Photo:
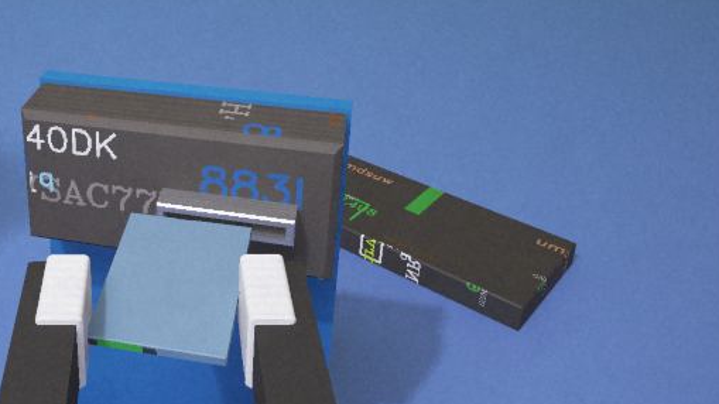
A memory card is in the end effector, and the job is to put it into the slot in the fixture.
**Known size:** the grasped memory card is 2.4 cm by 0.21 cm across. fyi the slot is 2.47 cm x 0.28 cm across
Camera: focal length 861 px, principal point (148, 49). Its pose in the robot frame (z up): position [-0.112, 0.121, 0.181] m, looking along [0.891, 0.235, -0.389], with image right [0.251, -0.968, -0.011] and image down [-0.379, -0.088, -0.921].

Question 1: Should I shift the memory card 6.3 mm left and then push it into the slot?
Not yet. That move goes the wrong way. Swing the memory card's tail end 2.9° left and 6.6° toward the camera, pivoting on its leading end. Move the memory card 6.3 mm right. Then push it straight in.
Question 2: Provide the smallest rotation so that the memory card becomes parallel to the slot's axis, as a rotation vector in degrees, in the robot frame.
[0, 7, -1]
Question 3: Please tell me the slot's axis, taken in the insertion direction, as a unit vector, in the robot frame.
[1.00, 0.00, 0.00]
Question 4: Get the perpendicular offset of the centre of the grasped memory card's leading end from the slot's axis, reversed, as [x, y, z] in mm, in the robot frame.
[0.0, -6.1, -1.6]
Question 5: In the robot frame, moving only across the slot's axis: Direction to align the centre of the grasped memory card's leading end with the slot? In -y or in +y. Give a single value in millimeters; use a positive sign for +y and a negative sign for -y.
-6.1
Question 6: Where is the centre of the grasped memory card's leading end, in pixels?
(190, 223)
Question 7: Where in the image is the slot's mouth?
(223, 225)
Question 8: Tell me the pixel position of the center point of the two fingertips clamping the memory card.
(165, 288)
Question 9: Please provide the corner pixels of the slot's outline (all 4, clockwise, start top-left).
(163, 211), (286, 228), (285, 239), (163, 222)
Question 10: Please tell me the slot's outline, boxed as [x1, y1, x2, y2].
[163, 211, 286, 239]
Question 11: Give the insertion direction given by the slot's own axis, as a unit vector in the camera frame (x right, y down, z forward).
[0.25, -0.38, 0.89]
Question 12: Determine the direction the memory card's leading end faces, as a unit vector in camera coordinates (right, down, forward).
[0.23, -0.49, 0.84]
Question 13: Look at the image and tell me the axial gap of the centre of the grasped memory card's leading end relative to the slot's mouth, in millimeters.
3.2
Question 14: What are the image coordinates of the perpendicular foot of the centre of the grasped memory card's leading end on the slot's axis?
(220, 234)
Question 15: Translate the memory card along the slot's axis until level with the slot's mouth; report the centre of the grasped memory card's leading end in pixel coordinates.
(193, 214)
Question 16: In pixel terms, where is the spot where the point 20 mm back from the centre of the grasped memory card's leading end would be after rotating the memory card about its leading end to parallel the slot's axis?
(167, 286)
